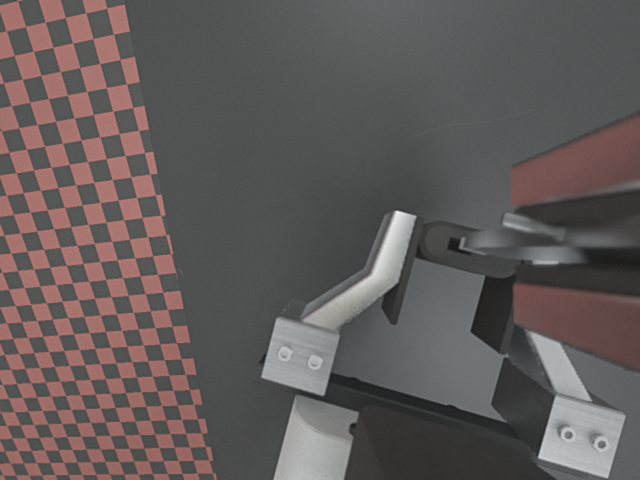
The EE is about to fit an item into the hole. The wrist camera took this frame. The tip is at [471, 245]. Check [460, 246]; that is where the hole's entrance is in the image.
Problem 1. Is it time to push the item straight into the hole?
Yes. It's lined up and straight, so slide it straight in.
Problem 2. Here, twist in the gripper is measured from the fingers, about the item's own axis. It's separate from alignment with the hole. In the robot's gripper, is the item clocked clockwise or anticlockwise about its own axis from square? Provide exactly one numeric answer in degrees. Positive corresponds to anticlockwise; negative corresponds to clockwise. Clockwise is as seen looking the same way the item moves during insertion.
-15
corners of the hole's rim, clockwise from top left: [450, 236], [474, 242], [471, 255], [446, 249]
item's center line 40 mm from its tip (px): [597, 243]
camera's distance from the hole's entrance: 9.6 cm
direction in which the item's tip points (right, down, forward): [0.05, 0.02, 1.00]
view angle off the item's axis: 21°
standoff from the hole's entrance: 6.5 mm
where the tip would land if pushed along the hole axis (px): [461, 246]
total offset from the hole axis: 0.3 mm
